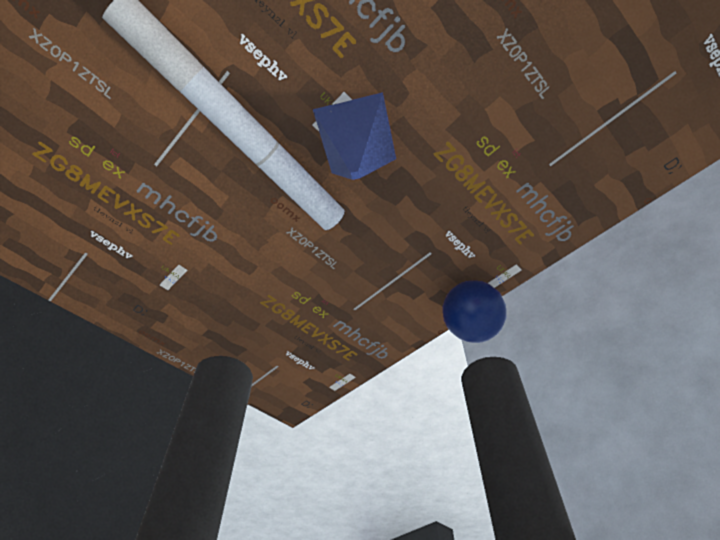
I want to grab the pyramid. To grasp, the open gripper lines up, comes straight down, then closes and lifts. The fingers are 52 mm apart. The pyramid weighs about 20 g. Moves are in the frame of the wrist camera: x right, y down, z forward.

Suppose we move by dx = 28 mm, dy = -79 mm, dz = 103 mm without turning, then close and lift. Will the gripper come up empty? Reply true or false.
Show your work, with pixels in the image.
Open fingertips: (361, 156) and (471, 157)
Their height above the table: 29 mm
Way in: a finger hits the pyramid at (350, 172).
Answer: true
